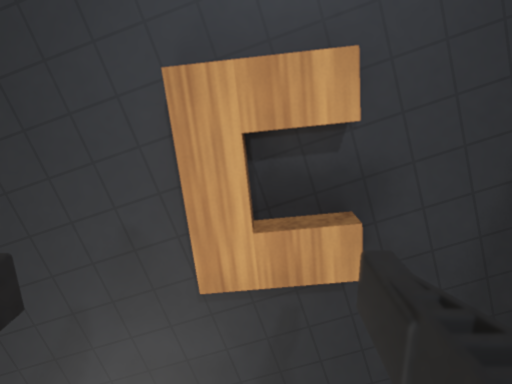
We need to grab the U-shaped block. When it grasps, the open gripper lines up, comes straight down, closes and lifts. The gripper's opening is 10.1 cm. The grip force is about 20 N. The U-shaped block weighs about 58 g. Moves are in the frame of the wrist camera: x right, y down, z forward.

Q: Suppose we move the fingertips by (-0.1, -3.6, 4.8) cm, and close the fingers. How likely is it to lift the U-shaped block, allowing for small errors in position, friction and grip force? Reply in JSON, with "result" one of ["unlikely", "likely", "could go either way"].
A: {"result": "likely"}

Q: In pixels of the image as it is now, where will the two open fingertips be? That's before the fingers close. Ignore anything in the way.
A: (95, 172) and (320, 170)

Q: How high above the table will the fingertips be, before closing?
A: 1.1 cm
